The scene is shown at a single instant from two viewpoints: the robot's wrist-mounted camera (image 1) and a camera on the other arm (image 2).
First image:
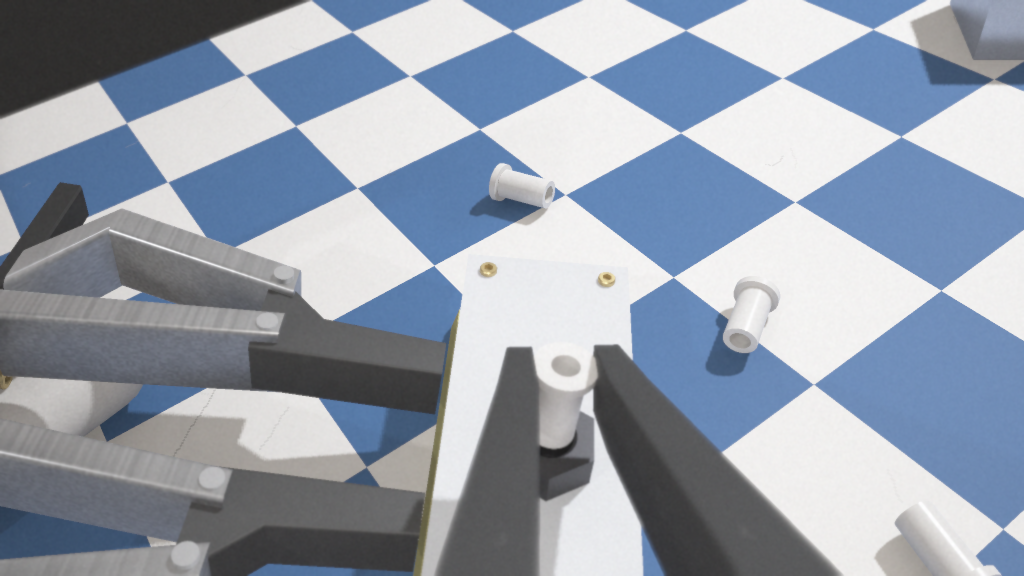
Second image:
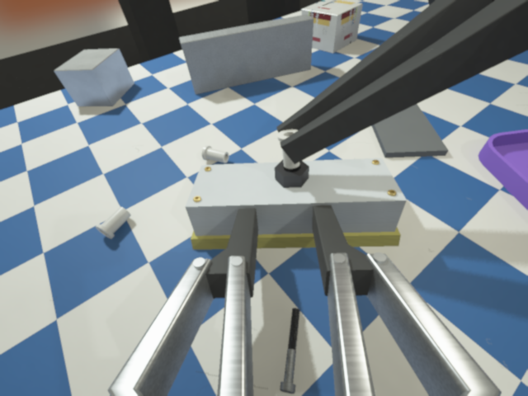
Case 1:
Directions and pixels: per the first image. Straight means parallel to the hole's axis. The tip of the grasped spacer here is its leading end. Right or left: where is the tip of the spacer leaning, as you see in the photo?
left
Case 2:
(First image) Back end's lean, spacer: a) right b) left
a
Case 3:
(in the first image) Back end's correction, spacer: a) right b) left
b
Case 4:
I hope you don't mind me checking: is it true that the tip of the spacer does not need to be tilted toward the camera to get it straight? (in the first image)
Yes
